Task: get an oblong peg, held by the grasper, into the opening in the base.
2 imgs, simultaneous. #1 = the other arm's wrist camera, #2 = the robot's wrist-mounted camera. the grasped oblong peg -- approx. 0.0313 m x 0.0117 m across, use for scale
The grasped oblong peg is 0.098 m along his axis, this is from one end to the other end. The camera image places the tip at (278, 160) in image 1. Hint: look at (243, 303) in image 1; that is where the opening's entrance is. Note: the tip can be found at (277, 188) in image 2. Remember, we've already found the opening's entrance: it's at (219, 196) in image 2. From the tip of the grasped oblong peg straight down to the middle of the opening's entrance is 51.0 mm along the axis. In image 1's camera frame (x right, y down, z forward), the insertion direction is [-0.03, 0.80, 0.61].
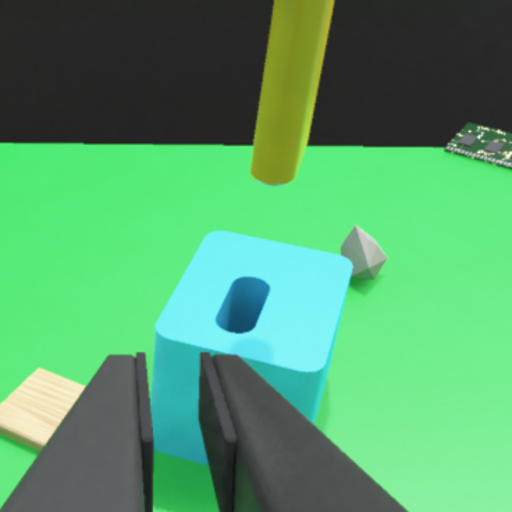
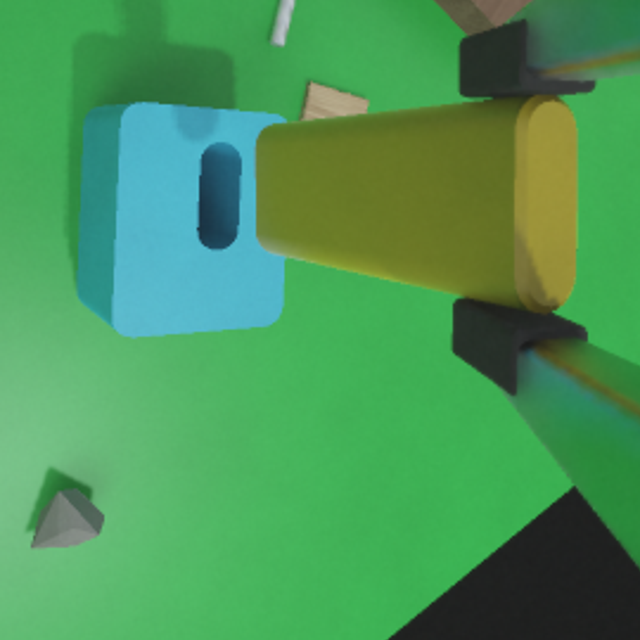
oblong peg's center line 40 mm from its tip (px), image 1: (304, 6)
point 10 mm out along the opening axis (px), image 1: (247, 276)
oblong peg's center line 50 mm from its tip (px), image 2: (382, 194)
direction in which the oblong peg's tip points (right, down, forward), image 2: [-0.59, -0.02, 0.80]
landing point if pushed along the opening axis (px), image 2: (205, 178)
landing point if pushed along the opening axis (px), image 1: (254, 316)

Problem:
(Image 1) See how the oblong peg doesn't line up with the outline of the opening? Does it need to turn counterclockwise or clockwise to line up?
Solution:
clockwise

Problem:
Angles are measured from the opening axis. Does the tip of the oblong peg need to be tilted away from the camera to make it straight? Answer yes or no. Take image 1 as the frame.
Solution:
no

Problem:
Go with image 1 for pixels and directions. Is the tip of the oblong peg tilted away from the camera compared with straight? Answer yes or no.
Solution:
yes

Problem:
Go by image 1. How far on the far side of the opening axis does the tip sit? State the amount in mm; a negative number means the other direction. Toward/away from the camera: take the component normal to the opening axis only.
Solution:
-6

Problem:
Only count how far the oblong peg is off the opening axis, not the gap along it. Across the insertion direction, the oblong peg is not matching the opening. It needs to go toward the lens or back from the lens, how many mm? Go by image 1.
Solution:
Back from the lens, 6 mm.

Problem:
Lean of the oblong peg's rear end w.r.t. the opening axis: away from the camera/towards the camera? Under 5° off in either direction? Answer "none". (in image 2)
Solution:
none
